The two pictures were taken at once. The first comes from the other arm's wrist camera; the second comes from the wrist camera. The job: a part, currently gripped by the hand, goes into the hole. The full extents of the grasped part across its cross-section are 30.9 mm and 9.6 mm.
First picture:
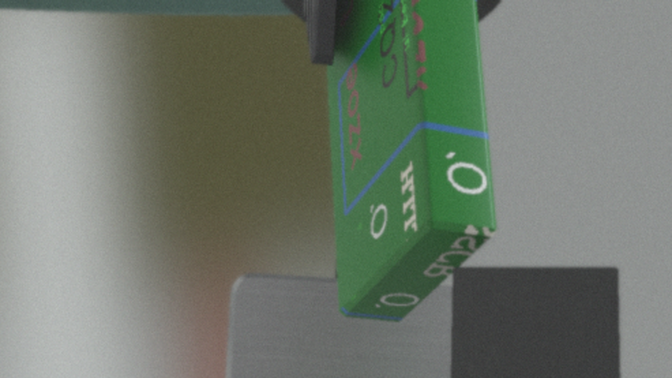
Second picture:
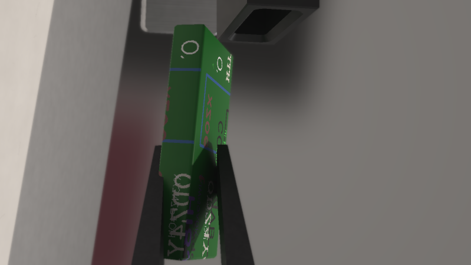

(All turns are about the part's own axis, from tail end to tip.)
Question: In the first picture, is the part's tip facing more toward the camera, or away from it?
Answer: Toward
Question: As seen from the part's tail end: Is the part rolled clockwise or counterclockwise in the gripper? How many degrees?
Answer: Counterclockwise, 19.1 degrees
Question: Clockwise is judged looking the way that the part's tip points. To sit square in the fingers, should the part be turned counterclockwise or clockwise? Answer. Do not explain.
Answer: Clockwise
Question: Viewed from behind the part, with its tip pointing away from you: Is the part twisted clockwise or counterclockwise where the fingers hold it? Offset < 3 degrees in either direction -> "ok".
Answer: Counterclockwise
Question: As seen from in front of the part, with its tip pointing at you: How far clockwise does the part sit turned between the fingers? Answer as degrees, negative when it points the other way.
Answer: +19.1
